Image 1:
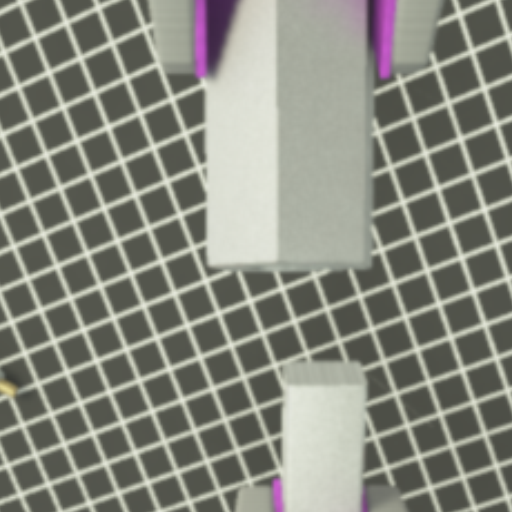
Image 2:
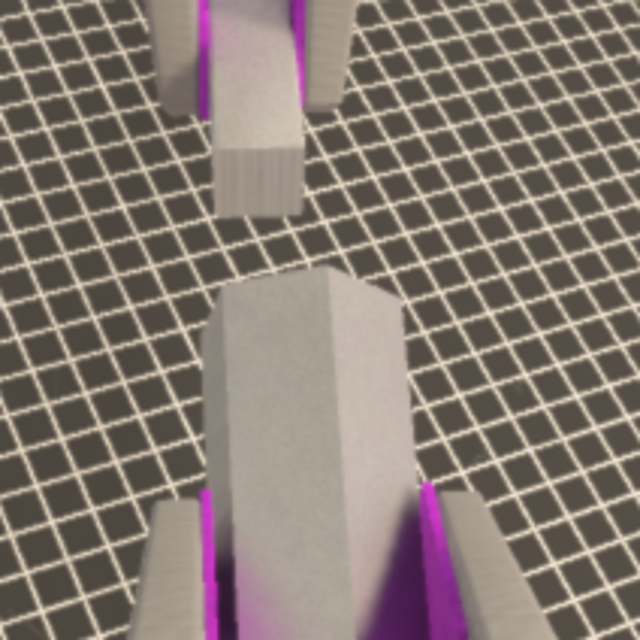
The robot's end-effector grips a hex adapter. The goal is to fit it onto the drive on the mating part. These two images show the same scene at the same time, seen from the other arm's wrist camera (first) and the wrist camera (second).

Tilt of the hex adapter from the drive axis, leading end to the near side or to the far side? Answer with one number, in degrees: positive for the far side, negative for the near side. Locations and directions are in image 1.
-15
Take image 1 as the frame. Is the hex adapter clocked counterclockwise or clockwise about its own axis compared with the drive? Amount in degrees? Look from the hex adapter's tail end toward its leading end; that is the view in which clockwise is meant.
12° clockwise
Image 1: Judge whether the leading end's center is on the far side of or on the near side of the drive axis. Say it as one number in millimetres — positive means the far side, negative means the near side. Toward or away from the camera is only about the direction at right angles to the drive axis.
8
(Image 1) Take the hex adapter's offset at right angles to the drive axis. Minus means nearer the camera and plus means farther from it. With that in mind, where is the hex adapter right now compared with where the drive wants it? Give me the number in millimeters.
+8 mm
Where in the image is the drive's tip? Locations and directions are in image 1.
(324, 373)
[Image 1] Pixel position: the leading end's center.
(291, 267)
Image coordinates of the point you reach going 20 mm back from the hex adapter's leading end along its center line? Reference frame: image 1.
(291, 100)
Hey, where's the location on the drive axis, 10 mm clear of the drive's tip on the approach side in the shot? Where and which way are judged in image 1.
(327, 292)
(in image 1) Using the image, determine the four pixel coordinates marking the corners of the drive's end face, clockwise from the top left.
(283, 361), (359, 361), (368, 385), (287, 385)
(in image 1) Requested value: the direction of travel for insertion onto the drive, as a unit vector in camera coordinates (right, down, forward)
[0.00, 0.92, 0.40]
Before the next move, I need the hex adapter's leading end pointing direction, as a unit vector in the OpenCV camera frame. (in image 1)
[0.01, 0.99, 0.14]
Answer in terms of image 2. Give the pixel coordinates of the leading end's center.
(298, 314)
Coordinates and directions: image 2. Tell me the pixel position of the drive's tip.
(259, 183)
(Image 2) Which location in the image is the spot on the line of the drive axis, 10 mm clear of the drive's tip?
(264, 251)
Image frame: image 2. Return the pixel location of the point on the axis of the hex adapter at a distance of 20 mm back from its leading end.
(310, 492)
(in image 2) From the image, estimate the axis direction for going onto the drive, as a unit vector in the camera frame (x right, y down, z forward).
[-0.04, -0.80, 0.60]
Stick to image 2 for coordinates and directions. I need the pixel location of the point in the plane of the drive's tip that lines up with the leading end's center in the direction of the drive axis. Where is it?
(292, 240)
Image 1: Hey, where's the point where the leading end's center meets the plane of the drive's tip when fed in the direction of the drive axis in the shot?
(290, 353)
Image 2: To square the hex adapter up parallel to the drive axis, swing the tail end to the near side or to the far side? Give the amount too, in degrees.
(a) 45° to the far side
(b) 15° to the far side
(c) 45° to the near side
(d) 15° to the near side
d
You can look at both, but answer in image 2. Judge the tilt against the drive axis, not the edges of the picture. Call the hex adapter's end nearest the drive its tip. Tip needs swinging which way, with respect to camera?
Away from the camera.
